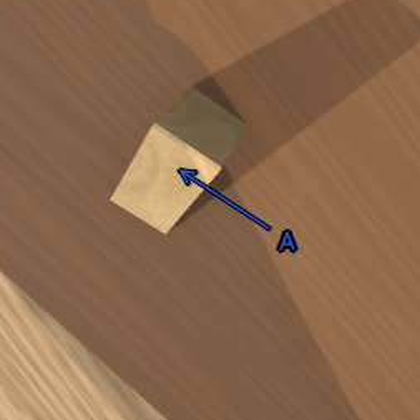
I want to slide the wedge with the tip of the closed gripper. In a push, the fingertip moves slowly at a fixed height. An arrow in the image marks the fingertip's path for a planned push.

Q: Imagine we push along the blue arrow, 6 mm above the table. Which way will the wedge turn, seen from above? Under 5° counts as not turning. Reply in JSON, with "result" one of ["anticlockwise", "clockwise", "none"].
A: {"result": "clockwise"}
